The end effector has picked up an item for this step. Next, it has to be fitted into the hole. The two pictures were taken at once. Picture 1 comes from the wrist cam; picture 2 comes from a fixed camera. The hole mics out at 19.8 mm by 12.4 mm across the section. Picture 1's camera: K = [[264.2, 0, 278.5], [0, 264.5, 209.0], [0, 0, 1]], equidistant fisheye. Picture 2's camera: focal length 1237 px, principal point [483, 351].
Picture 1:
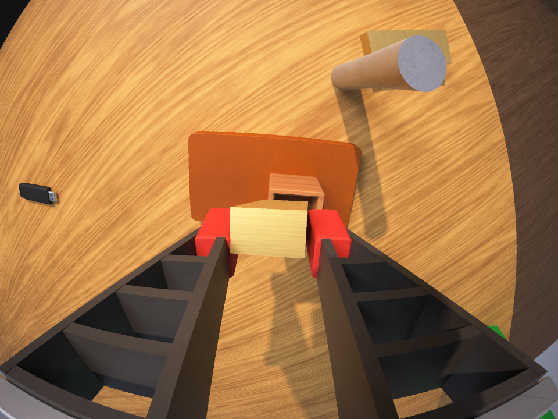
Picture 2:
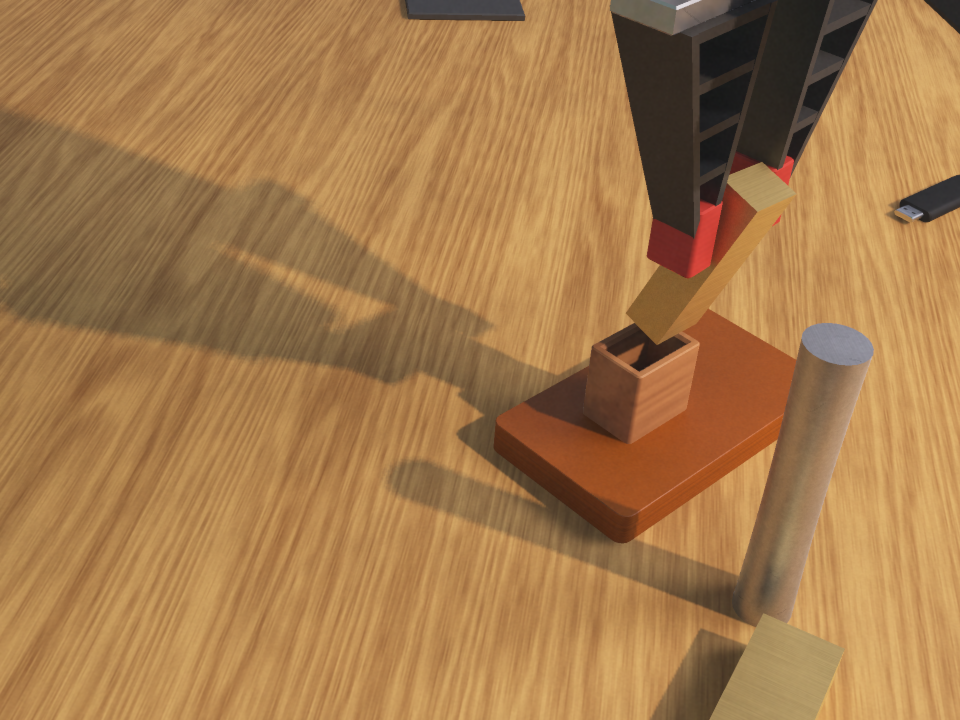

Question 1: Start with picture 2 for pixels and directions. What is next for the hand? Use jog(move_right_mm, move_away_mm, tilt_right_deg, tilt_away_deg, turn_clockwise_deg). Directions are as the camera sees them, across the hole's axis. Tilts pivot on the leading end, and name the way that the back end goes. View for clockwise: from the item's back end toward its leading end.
jog(-2.8, -4.1, -21, 4, 4)
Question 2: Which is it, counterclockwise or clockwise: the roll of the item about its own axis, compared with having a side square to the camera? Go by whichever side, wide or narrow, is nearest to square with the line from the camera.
Clockwise
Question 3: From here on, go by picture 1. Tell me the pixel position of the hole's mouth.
[295, 209]
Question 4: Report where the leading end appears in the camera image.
[285, 214]
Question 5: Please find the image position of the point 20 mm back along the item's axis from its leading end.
[279, 219]
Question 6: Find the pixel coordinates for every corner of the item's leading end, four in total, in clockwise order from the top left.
[263, 199], [308, 201], [306, 229], [262, 227]
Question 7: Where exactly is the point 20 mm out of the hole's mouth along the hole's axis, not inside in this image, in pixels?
[298, 230]
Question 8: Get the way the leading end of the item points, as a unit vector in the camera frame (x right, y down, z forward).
[0.11, -0.08, 0.99]
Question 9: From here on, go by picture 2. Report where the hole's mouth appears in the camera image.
[646, 344]
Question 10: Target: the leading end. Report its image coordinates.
[661, 318]
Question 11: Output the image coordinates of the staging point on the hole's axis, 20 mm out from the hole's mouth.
[656, 282]
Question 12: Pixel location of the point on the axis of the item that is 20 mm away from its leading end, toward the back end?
[699, 267]
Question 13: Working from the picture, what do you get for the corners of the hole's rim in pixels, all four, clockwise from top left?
[604, 346], [652, 320], [687, 341], [639, 368]
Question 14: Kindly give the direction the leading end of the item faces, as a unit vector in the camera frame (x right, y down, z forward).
[-0.40, 0.64, 0.66]
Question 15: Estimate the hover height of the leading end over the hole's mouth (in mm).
6
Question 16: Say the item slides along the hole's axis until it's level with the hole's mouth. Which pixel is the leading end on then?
[658, 337]
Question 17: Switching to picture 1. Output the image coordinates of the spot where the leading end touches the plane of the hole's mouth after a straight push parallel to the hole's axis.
[284, 208]
